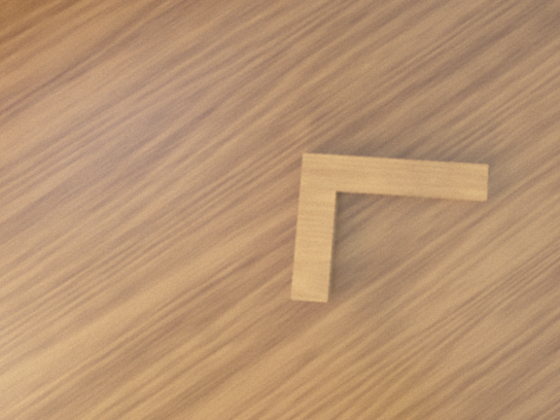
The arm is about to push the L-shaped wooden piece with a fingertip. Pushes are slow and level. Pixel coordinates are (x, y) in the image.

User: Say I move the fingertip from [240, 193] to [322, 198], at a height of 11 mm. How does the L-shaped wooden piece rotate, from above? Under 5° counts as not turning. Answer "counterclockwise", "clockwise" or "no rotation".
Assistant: no rotation

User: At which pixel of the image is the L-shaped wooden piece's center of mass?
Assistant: [365, 201]

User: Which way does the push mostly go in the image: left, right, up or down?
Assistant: right
